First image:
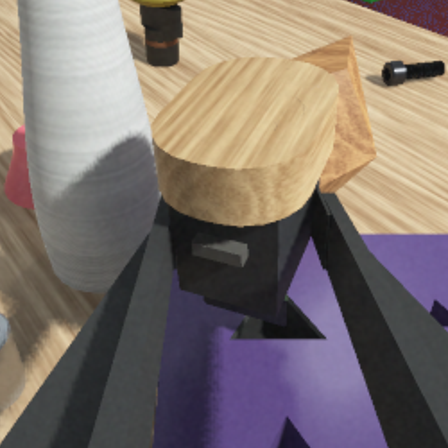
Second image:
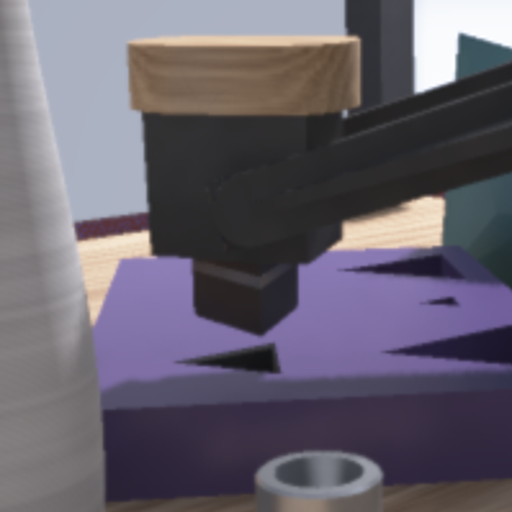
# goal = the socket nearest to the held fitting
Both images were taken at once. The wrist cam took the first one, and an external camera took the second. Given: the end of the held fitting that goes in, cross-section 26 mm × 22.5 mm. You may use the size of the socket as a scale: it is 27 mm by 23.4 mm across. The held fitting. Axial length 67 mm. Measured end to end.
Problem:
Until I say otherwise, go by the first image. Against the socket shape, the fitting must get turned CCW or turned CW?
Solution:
CCW

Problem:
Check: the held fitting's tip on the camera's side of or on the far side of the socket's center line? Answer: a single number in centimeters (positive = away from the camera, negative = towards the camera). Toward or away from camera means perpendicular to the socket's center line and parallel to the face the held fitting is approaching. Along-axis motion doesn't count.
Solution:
-0.34

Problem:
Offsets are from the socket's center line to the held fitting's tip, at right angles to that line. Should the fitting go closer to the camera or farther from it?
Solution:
Farther

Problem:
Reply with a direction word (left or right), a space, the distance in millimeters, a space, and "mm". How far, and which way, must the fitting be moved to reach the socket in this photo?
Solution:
right 7.7 mm

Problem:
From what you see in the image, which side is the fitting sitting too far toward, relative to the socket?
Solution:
The left

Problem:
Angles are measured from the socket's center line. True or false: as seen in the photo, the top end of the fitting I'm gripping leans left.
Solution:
True

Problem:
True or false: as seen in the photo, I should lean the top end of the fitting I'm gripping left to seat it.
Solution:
False
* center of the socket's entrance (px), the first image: (276, 317)
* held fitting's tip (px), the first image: (252, 297)
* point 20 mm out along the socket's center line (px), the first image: (280, 273)
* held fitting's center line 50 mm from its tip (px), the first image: (250, 163)
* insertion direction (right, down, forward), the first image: [0.00, 0.80, 0.60]
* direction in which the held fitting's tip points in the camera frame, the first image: [0.05, 0.80, 0.60]
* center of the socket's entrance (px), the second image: (242, 359)
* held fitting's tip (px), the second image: (251, 320)
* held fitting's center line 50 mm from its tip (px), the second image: (245, 113)
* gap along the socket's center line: 1.17 cm
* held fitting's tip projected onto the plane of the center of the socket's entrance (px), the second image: (253, 367)
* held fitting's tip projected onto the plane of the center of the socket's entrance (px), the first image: (251, 323)

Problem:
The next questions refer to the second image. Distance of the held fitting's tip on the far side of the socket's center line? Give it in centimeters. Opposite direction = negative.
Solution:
-0.81
